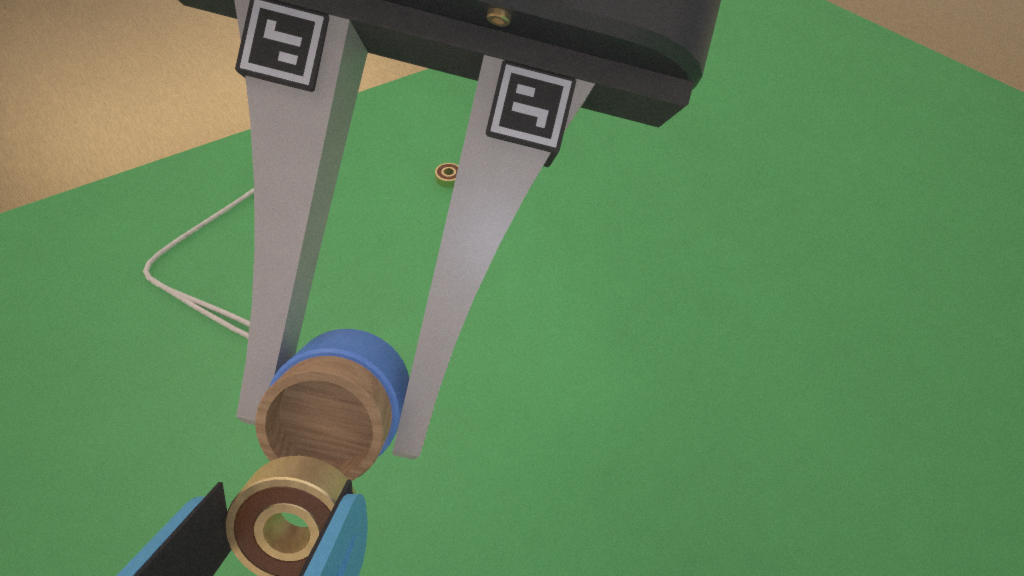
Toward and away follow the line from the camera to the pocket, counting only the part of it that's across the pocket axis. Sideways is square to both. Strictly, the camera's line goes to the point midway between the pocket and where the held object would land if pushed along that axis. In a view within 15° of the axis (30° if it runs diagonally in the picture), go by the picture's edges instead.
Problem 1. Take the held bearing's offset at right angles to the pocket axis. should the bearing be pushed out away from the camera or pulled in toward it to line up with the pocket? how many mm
pulled in toward the camera, 7.7 mm
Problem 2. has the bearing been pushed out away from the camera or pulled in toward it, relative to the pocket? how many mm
pushed out away from the camera, 7.7 mm
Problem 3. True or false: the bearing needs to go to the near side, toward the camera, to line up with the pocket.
True
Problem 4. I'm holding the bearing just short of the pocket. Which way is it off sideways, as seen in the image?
Right.
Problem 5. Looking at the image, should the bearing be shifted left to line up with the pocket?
Yes
